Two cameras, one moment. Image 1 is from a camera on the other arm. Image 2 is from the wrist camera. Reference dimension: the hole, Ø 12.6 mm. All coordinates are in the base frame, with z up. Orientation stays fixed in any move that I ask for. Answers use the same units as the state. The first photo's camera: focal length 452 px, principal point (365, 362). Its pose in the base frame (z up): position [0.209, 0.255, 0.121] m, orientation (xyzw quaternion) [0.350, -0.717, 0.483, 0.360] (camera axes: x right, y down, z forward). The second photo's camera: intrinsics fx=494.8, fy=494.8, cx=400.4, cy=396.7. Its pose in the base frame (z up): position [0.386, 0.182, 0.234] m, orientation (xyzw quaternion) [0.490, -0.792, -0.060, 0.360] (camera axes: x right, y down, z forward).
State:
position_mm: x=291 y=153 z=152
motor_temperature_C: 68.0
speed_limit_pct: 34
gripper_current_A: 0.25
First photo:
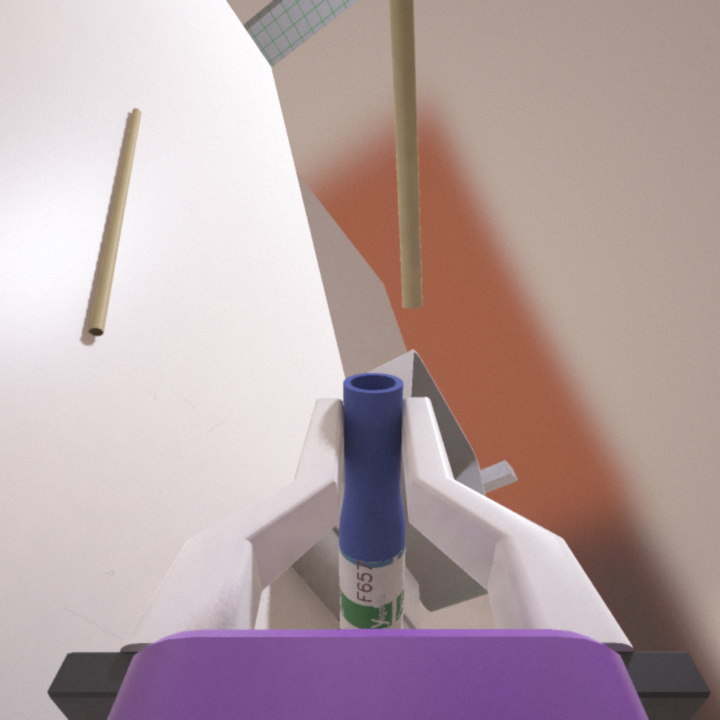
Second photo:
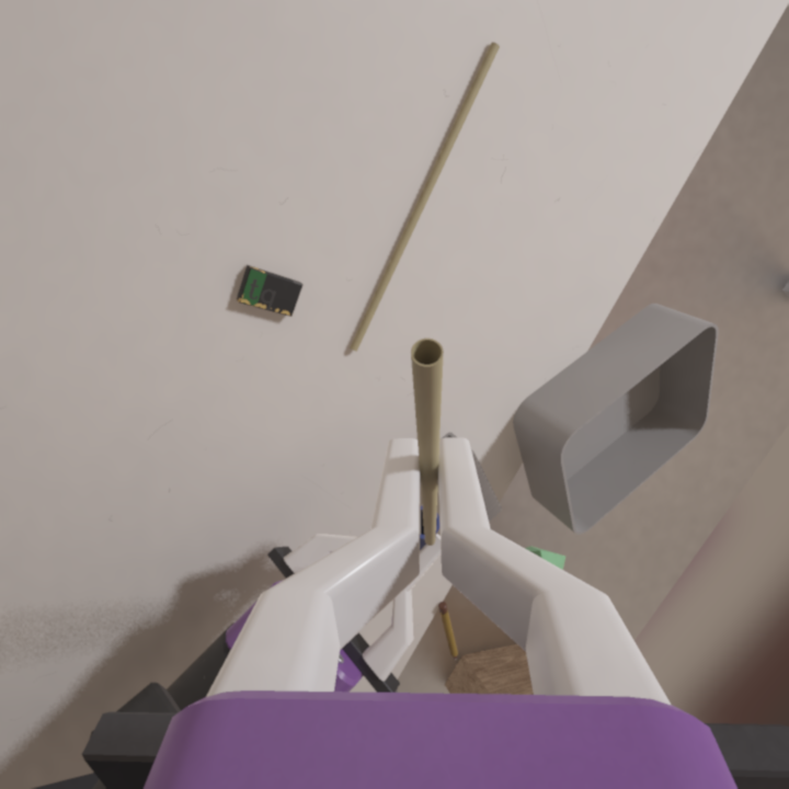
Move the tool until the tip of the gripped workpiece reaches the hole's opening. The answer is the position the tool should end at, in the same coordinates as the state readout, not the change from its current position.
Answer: x=277 y=147 z=132

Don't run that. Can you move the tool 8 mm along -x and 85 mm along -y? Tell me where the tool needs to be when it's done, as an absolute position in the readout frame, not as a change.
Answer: x=283 y=68 z=152

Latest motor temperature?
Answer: 68.0 C
